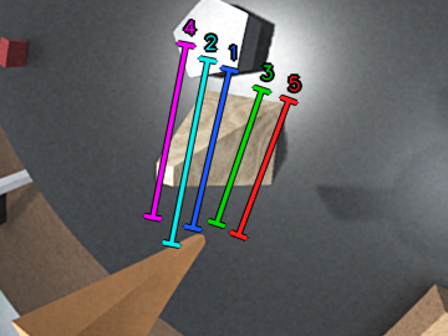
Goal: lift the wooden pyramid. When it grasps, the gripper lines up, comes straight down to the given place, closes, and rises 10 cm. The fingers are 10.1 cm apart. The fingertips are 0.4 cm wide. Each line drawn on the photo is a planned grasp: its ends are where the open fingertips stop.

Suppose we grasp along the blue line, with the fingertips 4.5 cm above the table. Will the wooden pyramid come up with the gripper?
Yes
